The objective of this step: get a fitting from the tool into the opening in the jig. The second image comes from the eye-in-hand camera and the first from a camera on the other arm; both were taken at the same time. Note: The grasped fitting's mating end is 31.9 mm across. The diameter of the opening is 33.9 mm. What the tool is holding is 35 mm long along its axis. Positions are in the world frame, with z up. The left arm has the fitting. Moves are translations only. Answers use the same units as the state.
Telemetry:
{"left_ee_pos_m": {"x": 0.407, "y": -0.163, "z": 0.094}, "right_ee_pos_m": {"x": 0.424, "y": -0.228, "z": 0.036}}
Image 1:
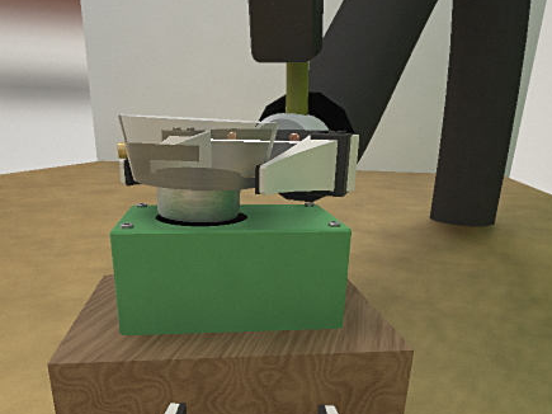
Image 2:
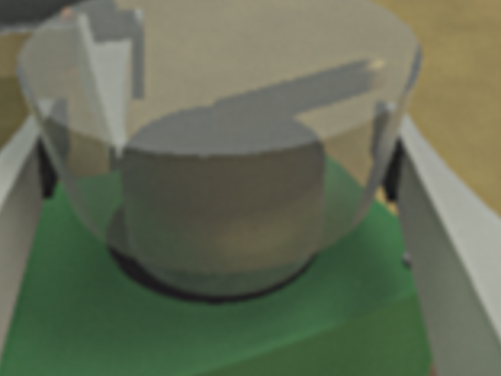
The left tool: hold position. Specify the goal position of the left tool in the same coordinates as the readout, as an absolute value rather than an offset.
{"x": 0.407, "y": -0.163, "z": 0.094}
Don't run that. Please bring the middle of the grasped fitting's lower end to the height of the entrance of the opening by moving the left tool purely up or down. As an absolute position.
{"x": 0.407, "y": -0.163, "z": 0.093}
